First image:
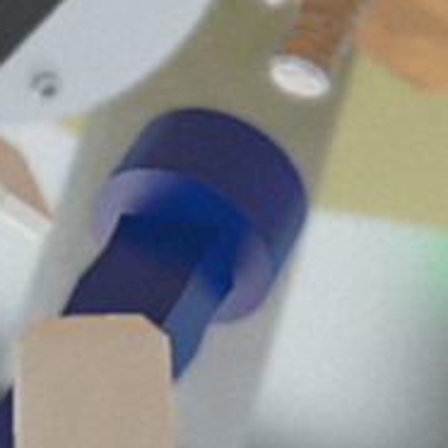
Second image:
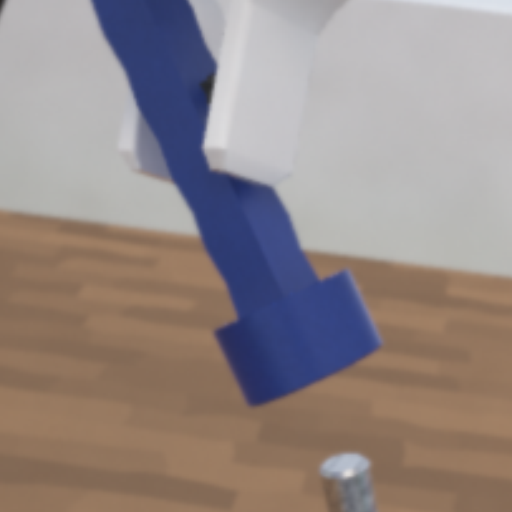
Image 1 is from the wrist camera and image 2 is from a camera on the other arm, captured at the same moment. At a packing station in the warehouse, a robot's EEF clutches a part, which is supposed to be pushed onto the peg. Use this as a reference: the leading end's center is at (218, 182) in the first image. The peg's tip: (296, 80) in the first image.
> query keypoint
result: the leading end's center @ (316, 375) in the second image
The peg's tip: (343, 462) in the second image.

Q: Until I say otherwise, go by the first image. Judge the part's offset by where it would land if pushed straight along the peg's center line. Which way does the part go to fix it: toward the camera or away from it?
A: Toward the camera, 1 mm.
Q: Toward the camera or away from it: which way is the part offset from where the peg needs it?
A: Away
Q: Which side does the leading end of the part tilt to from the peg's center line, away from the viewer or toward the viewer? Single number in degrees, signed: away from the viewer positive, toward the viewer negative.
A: 20
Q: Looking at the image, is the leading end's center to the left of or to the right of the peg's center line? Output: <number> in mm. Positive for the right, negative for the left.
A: -2
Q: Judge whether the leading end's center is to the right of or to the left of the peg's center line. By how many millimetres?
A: 2 mm left
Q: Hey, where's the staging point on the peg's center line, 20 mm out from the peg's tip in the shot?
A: (214, 251)
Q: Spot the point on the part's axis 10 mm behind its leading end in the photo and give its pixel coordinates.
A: (177, 249)
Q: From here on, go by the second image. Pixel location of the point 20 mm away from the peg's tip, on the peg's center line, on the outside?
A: (314, 311)
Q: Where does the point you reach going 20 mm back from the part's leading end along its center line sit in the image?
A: (243, 221)
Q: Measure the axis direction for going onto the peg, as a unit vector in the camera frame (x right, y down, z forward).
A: [0.17, 0.92, 0.34]
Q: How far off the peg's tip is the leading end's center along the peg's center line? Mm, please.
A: 13 mm
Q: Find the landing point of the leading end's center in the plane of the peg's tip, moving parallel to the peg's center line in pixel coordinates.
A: (335, 472)
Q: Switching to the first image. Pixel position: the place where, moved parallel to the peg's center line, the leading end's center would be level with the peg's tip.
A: (271, 76)
